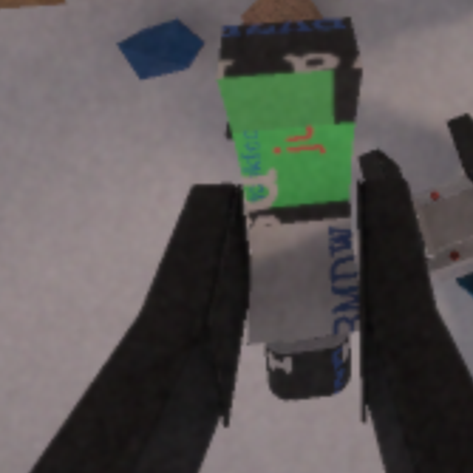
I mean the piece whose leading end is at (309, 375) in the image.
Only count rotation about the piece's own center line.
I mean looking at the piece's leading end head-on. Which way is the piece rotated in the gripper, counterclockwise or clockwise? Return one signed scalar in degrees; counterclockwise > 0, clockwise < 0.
-6

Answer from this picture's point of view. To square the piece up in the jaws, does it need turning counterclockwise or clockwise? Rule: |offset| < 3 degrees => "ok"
Clockwise

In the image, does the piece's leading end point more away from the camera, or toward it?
Away
